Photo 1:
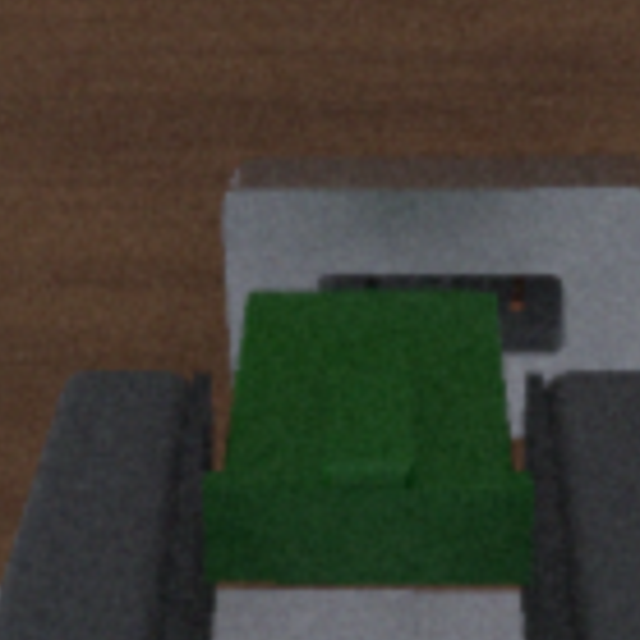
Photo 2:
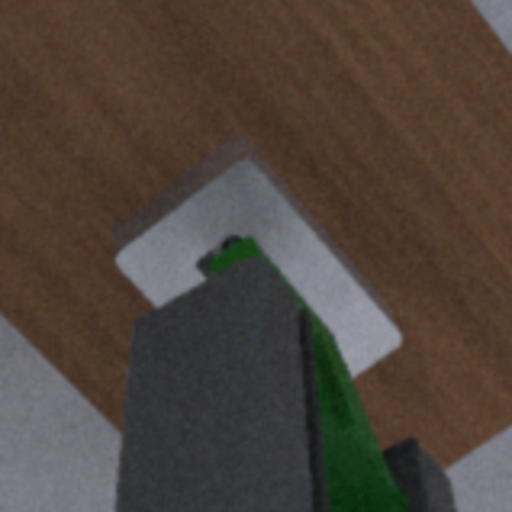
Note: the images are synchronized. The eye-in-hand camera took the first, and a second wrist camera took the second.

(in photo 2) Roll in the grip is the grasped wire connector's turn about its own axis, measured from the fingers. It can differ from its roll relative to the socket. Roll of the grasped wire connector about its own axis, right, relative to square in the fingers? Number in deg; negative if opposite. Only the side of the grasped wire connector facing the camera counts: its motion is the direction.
0
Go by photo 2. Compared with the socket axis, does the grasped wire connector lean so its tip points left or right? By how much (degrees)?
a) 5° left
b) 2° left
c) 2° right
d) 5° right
b
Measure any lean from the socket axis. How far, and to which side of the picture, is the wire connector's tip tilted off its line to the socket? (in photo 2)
2° to the left
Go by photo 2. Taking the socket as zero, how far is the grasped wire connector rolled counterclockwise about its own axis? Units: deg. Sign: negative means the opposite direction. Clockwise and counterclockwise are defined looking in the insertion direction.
-2
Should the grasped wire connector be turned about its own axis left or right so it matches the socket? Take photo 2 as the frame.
Left
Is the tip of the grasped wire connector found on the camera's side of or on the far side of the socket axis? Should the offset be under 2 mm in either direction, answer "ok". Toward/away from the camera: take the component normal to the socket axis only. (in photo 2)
Camera's side
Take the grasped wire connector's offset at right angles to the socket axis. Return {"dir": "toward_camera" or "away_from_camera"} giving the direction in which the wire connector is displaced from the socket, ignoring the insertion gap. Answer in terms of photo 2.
{"dir": "toward_camera"}
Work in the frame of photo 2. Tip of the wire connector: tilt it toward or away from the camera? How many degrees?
Away, 4°
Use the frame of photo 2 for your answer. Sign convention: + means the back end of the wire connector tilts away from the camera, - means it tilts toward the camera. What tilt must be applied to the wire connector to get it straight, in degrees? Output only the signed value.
-4
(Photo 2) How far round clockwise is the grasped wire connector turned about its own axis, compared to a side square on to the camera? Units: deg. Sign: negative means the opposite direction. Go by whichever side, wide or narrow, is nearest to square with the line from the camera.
-17
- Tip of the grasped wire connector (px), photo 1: (371, 326)
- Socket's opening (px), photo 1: (440, 314)
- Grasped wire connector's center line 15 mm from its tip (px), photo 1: (369, 430)
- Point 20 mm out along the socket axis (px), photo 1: (419, 447)
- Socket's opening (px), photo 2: (261, 300)
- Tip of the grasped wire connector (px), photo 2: (272, 299)
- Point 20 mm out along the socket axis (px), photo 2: (288, 398)
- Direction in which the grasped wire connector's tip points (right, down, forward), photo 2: [-0.09, -0.53, 0.84]
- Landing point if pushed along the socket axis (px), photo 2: (260, 260)
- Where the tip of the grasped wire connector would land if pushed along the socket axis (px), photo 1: (382, 275)
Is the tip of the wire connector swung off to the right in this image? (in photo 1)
No.
